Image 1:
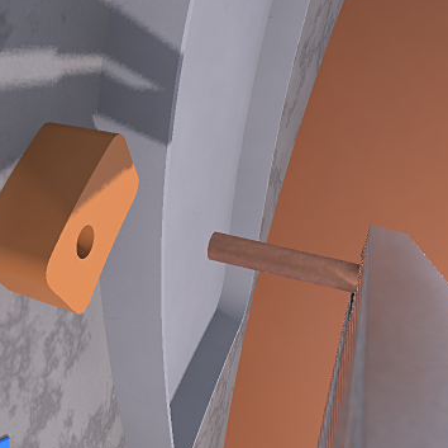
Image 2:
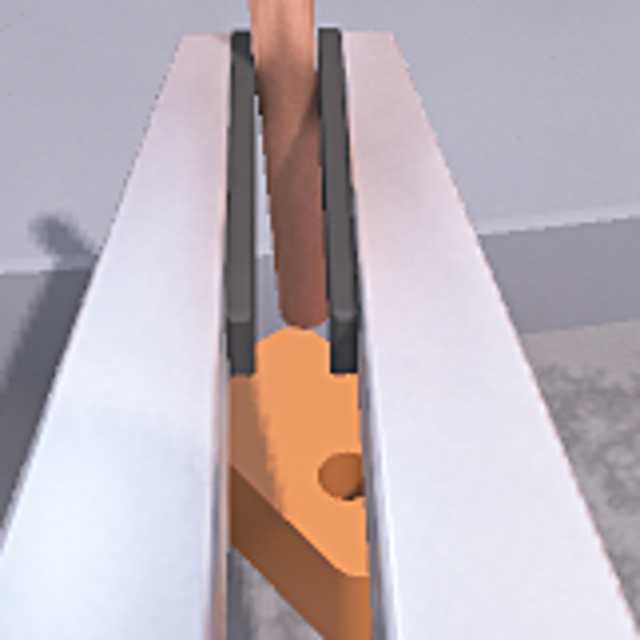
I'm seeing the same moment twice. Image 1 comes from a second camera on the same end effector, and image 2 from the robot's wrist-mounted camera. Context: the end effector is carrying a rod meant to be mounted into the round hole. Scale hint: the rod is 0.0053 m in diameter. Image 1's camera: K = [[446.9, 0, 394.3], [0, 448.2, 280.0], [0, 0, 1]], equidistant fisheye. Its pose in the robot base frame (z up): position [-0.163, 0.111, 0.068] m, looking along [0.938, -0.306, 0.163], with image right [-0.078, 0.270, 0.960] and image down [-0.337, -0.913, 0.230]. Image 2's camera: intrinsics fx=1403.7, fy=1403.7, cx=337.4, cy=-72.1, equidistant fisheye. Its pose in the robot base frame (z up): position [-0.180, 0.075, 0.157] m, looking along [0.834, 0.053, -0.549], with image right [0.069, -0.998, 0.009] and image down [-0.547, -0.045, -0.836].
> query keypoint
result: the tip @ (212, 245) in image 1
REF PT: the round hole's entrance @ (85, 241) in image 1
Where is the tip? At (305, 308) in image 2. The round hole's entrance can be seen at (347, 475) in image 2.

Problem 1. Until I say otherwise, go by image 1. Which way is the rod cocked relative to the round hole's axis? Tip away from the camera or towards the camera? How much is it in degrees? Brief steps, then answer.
If it were straight, the rod would be seen about 76° from end-on
It's seen about 71° from end-on
Its rear end leans 76 - 71 = 5° towards the camera, so its tip points away from the camera
So: away, 5°

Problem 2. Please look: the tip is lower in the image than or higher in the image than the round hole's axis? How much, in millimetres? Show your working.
Tip at (212, 245), round hole at (85, 241)
Gap along the axis ≈ 27.1 mm
Pushed straight in, it lands at (92, 216)
Its miss has a component of 26.7 px up in the image
Scale that way ≈ 5.08 px/mm
Offset = 26.7 / 5.08 = 5.3 mm
So: higher, 5.3 mm
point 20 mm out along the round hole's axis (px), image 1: (171, 264)
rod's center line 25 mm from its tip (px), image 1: (342, 275)
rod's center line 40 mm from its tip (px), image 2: (281, 14)
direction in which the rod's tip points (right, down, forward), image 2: [0.03, 0.79, 0.61]
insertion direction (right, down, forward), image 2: [-0.01, 0.84, 0.55]
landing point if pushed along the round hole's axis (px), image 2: (306, 459)

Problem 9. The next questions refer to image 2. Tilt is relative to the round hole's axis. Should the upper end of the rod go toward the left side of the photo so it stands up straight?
No

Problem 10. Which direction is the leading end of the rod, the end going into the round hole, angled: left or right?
right
